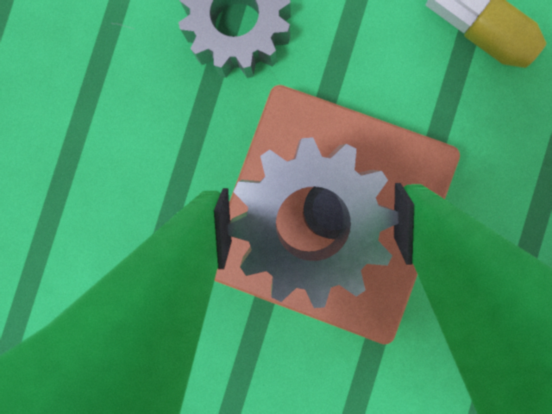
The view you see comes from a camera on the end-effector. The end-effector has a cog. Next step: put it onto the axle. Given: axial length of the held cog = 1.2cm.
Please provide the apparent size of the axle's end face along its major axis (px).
44 px
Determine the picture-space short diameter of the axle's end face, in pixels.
43 px
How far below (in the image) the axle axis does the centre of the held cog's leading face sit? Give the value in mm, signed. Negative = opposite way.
2.1
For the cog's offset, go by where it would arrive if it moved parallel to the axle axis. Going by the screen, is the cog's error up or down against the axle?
The error is down on the screen.
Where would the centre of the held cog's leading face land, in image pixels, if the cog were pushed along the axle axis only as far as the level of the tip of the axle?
[309, 218]
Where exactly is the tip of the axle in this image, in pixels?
[334, 208]
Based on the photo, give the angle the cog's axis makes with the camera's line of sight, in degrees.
6.7 degrees
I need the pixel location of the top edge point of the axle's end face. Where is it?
[334, 186]
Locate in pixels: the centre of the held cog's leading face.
[309, 217]
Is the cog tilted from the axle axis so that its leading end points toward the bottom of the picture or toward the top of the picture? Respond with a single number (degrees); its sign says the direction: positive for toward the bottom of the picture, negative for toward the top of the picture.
-6.9
